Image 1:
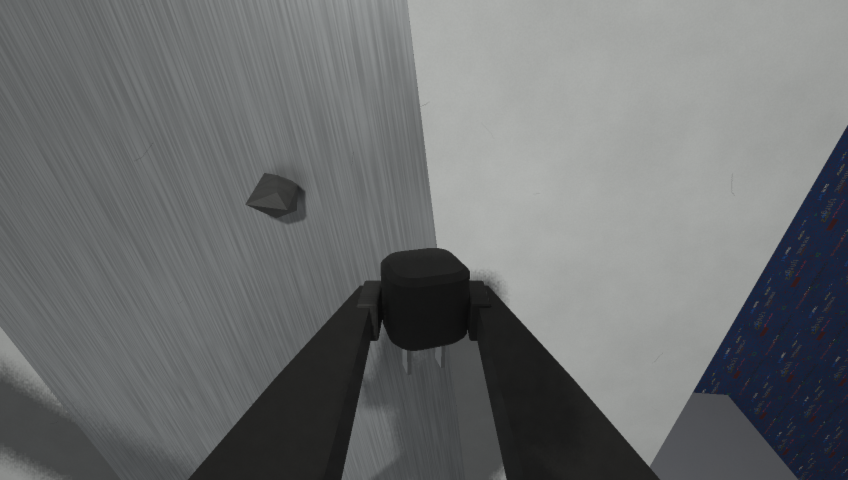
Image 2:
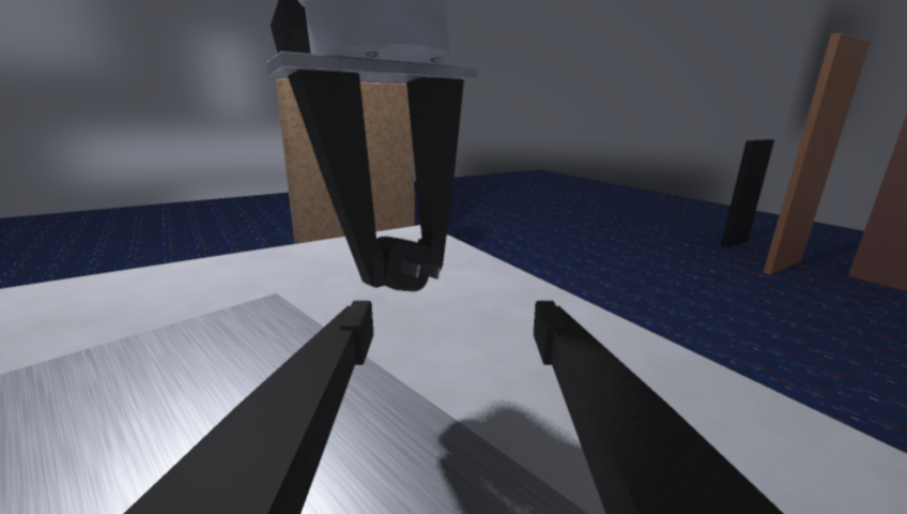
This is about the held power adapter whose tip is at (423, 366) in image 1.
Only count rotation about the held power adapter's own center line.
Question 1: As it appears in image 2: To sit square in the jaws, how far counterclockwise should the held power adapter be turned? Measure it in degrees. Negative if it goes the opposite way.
+18

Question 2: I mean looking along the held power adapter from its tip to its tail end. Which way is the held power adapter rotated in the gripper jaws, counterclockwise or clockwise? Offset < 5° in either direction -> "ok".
clockwise
